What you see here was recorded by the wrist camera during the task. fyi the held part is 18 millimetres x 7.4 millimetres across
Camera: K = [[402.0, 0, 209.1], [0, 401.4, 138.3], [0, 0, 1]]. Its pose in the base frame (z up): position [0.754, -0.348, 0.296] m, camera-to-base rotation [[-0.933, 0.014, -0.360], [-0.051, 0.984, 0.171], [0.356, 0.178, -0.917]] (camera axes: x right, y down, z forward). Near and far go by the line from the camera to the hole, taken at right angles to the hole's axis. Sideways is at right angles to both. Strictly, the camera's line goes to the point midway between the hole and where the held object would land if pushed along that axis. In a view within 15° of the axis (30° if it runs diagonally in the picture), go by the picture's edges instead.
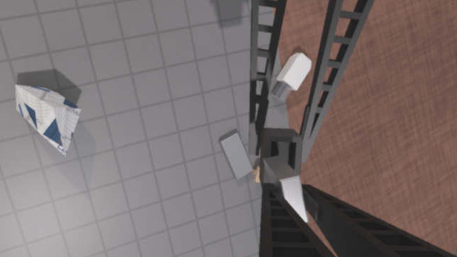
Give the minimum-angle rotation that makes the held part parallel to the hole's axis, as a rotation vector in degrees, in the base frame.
[-1, 4, 1]
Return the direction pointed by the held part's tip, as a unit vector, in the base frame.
[-0.35, 0.03, -0.94]
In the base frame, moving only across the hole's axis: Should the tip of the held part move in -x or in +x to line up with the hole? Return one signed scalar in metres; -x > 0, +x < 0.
0.0027
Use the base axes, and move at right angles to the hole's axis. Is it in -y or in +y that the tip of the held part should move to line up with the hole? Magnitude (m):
-y, 0.0049 m
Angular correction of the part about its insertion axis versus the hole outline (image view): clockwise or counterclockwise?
clockwise
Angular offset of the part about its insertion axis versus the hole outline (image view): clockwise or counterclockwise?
counterclockwise
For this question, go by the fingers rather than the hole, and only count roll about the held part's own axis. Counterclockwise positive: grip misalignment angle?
+15°
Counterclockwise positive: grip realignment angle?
-15°
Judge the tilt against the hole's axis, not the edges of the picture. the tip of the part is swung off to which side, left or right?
left
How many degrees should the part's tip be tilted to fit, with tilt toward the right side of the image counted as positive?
4°
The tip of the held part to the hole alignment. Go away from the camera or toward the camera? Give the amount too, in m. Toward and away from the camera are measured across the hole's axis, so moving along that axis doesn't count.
Toward, 0.0029 m
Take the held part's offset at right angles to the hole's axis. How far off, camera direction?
2.9 mm too far from the camera.
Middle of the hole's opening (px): (282, 165)
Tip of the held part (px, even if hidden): (275, 175)
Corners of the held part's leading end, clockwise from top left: (264, 159), (277, 156), (285, 191), (272, 194)
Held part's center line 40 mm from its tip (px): (293, 201)
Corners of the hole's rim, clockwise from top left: (271, 141), (296, 142), (293, 188), (268, 187)
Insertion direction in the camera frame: [0.06, -0.17, 0.98]
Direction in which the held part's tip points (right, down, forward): [-0.01, -0.14, 0.99]
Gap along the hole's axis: 0.0004 m
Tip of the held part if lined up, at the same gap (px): (282, 165)
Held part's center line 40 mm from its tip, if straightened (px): (286, 203)
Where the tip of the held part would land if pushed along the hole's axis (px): (275, 175)
